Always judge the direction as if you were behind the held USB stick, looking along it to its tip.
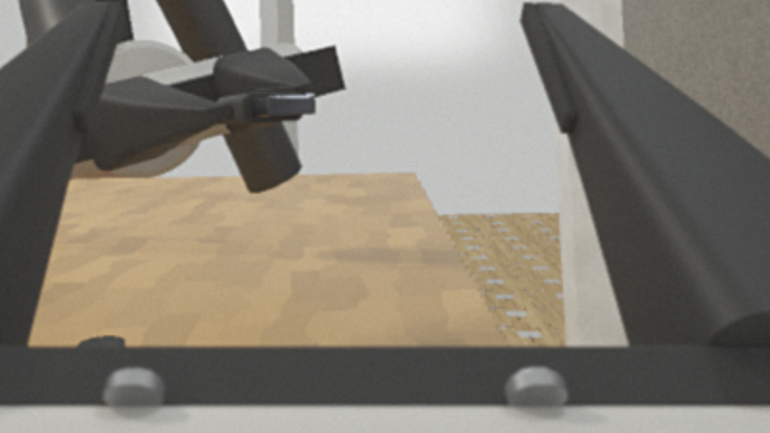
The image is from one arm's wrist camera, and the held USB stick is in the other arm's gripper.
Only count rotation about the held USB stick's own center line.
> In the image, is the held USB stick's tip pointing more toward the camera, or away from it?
toward
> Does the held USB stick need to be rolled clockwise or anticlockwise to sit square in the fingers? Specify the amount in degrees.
12 degrees clockwise
